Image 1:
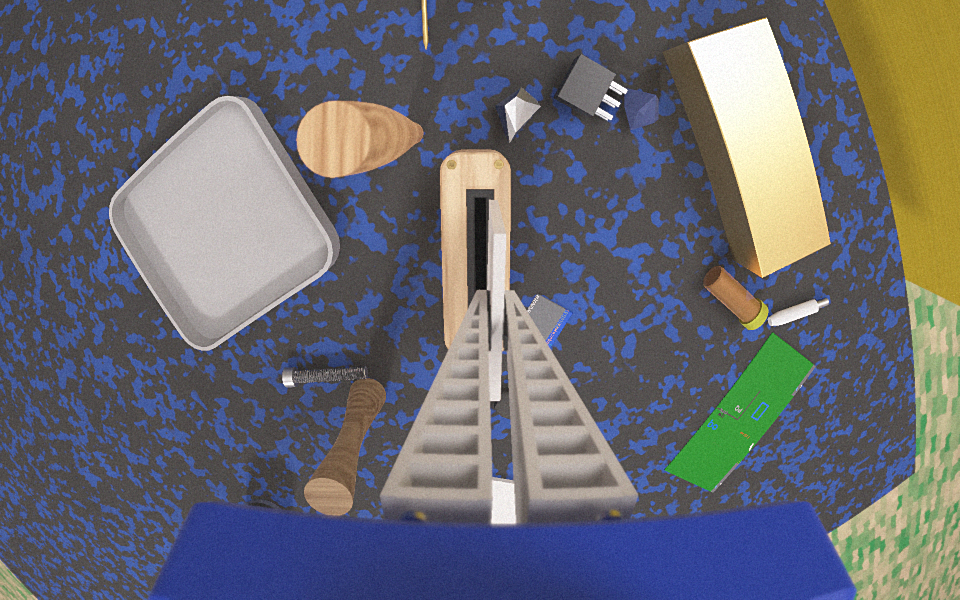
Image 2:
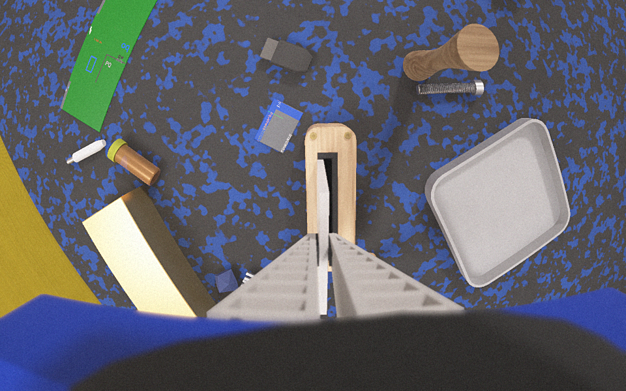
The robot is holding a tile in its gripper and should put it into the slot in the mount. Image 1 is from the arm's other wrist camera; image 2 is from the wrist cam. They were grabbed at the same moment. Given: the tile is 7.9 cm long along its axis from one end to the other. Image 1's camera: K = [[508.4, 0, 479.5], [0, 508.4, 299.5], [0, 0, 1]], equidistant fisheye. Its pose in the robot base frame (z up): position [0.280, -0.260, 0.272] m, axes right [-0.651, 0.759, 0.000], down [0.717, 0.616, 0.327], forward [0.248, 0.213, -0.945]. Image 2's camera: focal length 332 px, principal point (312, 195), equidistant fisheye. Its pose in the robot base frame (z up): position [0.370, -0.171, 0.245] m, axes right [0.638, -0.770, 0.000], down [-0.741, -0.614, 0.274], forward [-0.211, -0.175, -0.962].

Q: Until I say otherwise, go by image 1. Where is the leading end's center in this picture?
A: (491, 261)
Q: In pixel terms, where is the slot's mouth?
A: (480, 261)
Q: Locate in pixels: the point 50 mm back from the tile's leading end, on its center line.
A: (494, 295)
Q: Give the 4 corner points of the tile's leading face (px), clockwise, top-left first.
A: (489, 199), (497, 199), (494, 320), (486, 319)
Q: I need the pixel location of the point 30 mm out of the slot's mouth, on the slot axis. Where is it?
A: (480, 279)
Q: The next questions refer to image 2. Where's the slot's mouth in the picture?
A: (328, 204)
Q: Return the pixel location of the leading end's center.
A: (319, 204)
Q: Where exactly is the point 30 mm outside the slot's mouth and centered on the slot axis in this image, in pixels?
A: (330, 220)
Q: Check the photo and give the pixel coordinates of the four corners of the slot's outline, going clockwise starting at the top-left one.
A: (323, 158), (331, 158), (332, 246), (324, 246)
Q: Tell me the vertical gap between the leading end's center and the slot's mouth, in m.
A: 0.0001 m
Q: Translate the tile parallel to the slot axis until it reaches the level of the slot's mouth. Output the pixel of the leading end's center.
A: (319, 204)
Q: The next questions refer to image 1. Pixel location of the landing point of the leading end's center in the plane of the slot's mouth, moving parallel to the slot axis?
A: (491, 261)
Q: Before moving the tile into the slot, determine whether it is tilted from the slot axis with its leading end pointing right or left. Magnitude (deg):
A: 0°
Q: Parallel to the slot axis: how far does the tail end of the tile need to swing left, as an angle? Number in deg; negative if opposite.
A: 0
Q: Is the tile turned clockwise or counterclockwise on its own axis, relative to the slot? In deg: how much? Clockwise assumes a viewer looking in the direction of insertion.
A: clockwise, 1°
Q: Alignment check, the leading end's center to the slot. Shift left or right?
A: left
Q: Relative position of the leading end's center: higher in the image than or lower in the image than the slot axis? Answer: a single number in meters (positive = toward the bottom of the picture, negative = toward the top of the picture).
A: 0.0002
